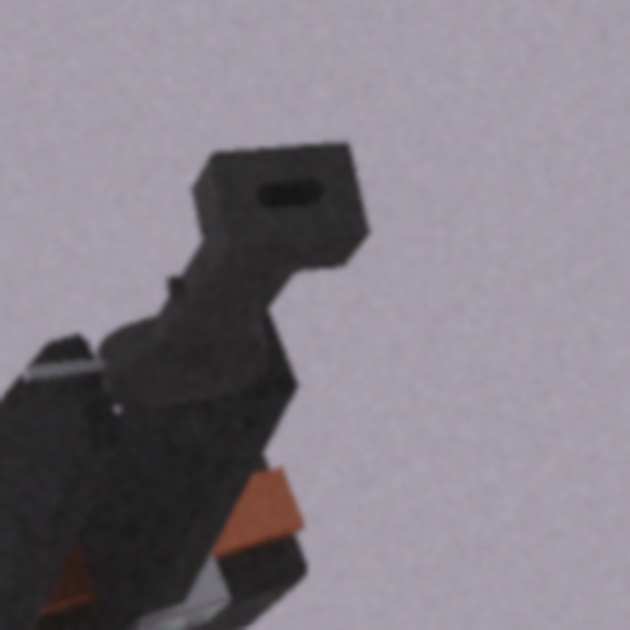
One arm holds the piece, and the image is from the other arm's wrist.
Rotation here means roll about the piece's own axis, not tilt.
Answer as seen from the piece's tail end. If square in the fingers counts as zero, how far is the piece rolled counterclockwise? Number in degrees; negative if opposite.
10
